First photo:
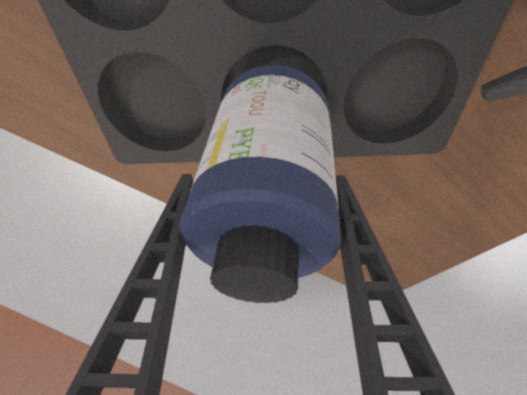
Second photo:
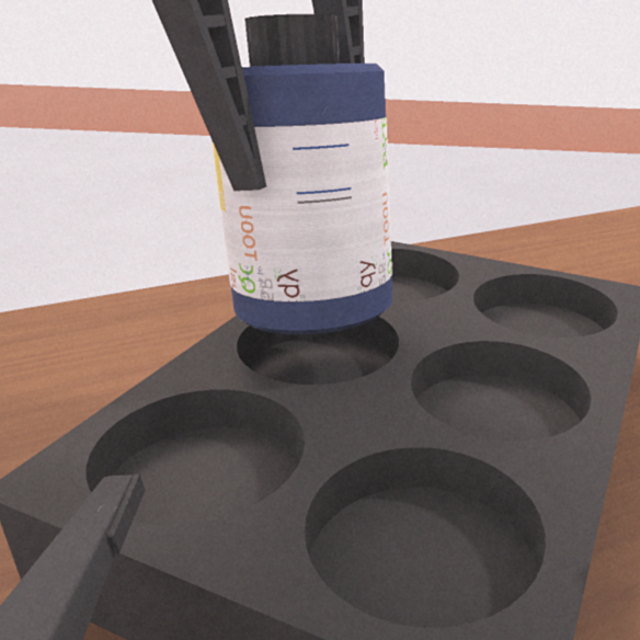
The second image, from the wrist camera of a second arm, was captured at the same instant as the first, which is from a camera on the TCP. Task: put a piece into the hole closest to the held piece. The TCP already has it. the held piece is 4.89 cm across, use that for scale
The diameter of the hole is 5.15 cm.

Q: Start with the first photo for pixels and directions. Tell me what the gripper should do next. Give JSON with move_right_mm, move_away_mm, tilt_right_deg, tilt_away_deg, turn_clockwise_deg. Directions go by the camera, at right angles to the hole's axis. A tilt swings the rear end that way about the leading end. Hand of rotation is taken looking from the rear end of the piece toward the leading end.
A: {"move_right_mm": 0.0, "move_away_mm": -1.0, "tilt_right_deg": 5, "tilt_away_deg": -6, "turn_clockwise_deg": 0}
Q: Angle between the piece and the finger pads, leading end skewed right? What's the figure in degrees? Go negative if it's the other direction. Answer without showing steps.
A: 5
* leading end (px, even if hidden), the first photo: (274, 116)
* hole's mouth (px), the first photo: (273, 102)
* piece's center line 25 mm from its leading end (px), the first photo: (270, 151)
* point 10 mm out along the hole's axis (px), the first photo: (274, 112)
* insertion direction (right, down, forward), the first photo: [0.01, -0.69, 0.73]
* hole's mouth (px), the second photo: (318, 340)
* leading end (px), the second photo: (314, 307)
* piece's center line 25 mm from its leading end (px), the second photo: (308, 228)
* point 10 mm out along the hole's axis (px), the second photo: (317, 312)
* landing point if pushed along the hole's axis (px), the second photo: (316, 339)
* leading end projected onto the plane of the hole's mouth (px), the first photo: (274, 104)
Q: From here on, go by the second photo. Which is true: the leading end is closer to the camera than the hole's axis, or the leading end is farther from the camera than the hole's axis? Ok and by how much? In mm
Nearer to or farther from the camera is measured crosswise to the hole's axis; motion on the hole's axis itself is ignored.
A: 0.5 mm farther
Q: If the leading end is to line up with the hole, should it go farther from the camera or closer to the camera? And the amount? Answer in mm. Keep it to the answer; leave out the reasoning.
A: 0.5 mm closer
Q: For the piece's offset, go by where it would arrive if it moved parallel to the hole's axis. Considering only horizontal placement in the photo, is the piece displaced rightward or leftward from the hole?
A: It's displaced leftward.
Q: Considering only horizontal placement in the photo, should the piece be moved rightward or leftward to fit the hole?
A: It should be moved rightward.
